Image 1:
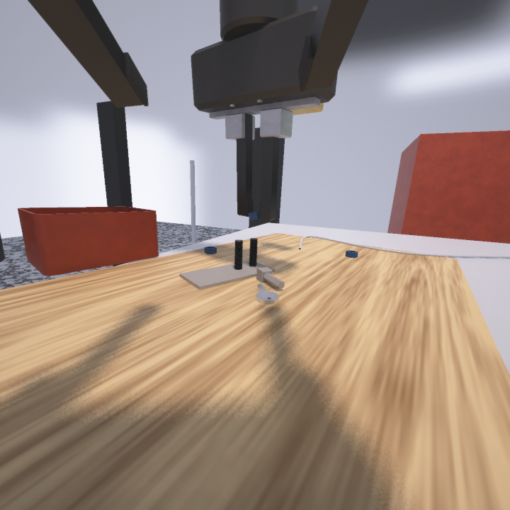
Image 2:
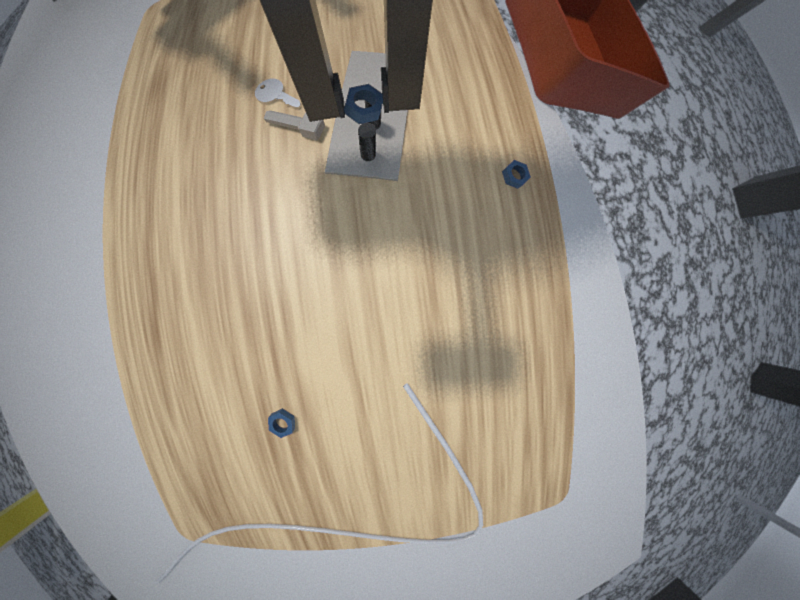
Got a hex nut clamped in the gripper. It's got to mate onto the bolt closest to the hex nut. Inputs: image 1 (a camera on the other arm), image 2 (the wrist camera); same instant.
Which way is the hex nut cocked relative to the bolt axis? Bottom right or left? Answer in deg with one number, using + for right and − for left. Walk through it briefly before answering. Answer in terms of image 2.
Bottom at (362,108)
10 mm back along its center line: (365,96)
If it were straight, that would be at (361,97)
The difference has a component of 4.2 px right
At about 2.32 px/mm, that's 4.2 / 2.32 = 1.8 mm
Its top leans asin(1.8 / 10) = 10° that way, so its bottom points left
Answer: -10
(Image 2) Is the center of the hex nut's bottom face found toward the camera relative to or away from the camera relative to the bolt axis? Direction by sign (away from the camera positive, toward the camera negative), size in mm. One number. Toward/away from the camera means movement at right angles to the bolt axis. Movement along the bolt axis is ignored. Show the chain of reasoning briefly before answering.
Image 2: bottom at (362,108), bolt at (366,129)
Image 1: bottom at (256,219), bolt at (253,238)
Let g be the gap along the axis, d the offset away from image 2's camera, and s the offset to the right in image 2
s ≈ -1.7 mm
In image 2 it looks 10.3 mm out along the axis: 0.47 g + 0.88 d + 0.01 s = 10.3
In image 1 it looks 23.1 mm out along the axis: 0.98 g - 0.14 d + 0.11 s = 23.1
Solving: g = 23.6 mm, d = -0.9 mm
Answer: -0.9
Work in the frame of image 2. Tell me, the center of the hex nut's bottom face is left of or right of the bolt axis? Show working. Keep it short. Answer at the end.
Bottom at (362,108), bolt at (366,129)
Gap along the axis ≈ 23.6 mm
Pushed straight on, it lands at (363,131)
Its miss has a component of 3.2 px left
Scale that way ≈ 1.91 px/mm
Offset = 3.2 / 1.91 = 1.7 mm
Answer: Left
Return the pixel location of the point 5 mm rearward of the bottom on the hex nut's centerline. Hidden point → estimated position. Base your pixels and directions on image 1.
(255,215)
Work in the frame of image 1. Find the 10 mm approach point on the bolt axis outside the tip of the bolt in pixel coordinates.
(254,230)
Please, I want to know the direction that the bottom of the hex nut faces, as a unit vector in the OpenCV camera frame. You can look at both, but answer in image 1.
[0.12, 0.98, 0.16]
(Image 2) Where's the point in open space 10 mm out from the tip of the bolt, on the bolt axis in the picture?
(366,120)
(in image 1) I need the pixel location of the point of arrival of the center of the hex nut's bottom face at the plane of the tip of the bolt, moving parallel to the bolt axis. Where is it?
(255,238)
